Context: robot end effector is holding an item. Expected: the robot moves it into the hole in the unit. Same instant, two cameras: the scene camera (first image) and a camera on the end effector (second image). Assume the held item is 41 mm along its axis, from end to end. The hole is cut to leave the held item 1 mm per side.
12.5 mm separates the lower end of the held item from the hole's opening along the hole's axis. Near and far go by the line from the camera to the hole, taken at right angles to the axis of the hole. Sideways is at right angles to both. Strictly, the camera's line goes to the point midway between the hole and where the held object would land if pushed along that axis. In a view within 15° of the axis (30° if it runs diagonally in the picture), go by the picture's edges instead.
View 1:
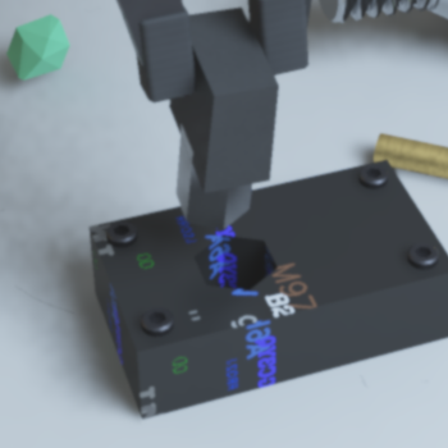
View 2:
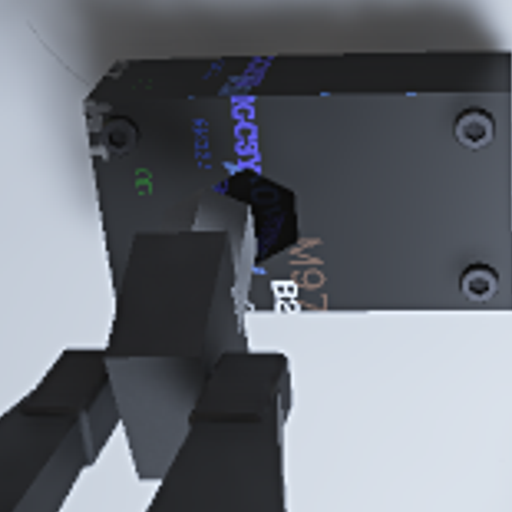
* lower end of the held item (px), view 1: [212, 203]
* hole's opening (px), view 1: [235, 262]
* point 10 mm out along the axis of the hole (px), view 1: [235, 224]
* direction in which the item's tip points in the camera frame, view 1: [-0.13, 0.70, 0.70]
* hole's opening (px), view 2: [250, 217]
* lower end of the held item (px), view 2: [211, 226]
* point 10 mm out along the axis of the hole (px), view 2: [238, 246]
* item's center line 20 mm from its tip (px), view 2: [191, 312]
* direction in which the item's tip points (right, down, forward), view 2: [-0.08, -0.58, 0.81]
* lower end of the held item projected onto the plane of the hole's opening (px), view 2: [228, 190]
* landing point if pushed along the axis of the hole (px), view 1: [213, 250]
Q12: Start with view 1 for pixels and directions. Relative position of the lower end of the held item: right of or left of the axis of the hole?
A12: left
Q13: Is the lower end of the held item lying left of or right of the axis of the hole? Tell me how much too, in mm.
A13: 4.4 mm left
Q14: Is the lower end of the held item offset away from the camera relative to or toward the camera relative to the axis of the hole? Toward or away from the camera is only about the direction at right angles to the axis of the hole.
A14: away
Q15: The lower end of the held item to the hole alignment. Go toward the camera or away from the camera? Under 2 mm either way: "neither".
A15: toward
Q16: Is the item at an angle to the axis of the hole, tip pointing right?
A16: no
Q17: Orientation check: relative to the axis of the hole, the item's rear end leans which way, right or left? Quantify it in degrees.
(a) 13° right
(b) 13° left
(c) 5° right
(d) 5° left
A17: c
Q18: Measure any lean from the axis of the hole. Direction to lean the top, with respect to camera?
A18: Away from the camera.
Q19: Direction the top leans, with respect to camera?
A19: Toward the camera.
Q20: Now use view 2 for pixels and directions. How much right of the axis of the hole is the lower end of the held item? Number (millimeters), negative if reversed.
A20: -4.9
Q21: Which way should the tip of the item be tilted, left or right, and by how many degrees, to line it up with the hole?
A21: Right, 6 degrees
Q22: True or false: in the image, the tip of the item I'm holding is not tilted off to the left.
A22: False
